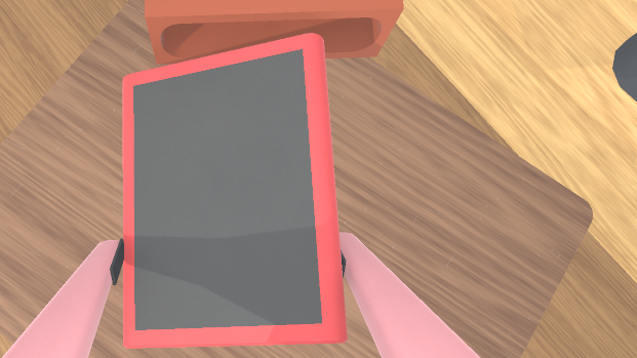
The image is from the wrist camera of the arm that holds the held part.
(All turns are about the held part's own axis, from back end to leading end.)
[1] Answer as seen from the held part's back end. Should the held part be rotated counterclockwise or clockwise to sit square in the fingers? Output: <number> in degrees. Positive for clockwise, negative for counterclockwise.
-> 17
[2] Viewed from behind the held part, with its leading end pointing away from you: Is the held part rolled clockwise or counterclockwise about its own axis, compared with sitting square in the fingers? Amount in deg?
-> 17° counterclockwise
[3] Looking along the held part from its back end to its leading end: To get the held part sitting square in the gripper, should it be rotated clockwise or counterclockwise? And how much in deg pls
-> 17° clockwise
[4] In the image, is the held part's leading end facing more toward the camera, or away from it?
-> Away
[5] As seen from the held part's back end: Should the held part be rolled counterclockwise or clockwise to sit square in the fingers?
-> Clockwise
